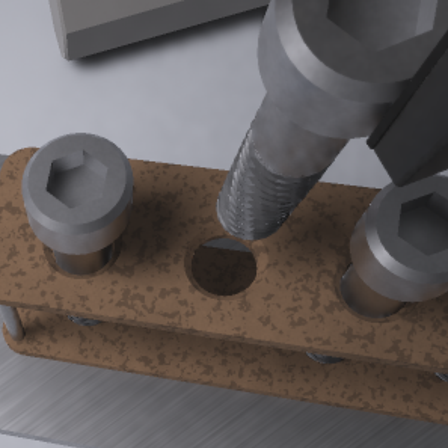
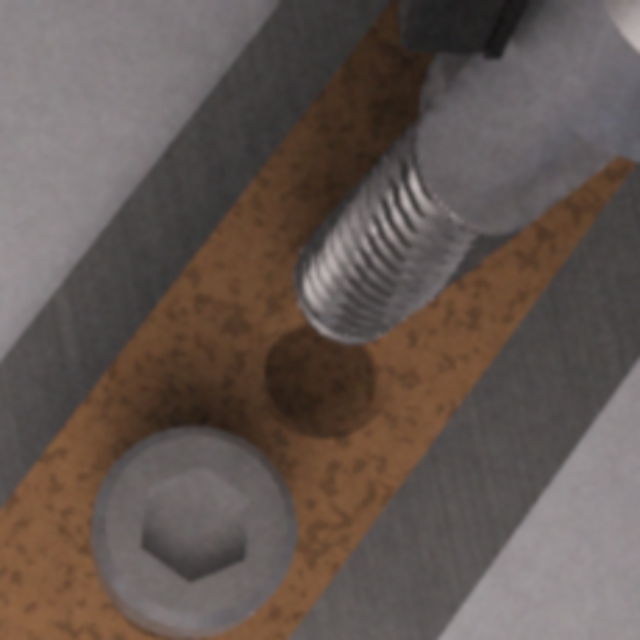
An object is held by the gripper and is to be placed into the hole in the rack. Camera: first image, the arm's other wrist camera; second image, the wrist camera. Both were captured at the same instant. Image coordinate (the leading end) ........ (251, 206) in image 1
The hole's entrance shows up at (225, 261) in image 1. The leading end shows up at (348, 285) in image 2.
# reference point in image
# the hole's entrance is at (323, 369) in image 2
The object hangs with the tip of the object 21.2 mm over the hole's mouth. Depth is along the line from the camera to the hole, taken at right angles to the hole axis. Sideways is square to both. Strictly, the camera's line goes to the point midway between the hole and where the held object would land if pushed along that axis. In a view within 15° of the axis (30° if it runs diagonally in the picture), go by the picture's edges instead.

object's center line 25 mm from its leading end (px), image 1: (282, 157)
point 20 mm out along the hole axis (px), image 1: (240, 221)
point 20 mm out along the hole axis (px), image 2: (357, 313)
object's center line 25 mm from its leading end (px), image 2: (443, 198)
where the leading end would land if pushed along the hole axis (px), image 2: (314, 348)
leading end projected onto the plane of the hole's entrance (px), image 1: (234, 251)
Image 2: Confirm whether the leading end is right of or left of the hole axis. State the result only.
left
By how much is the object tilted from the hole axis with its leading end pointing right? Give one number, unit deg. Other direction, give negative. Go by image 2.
-10
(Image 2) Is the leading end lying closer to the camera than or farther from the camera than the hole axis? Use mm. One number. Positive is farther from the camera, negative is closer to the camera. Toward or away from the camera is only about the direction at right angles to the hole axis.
2.1
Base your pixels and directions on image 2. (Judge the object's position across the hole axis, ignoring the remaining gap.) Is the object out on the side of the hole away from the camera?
Yes
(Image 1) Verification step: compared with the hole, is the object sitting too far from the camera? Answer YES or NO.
YES
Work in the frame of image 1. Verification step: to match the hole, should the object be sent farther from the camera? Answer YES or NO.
NO
